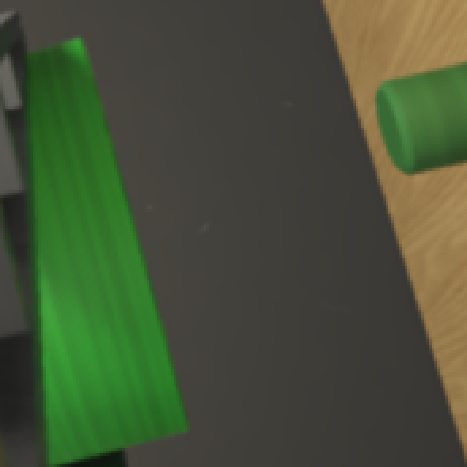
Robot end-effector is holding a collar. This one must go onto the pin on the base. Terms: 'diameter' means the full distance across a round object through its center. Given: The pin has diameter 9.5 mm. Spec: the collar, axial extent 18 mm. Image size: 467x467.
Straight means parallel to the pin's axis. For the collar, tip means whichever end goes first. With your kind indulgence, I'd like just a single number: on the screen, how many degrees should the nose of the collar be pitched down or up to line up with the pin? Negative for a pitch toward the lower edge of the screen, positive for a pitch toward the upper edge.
-2°
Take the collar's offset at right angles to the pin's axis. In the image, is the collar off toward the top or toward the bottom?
Bottom
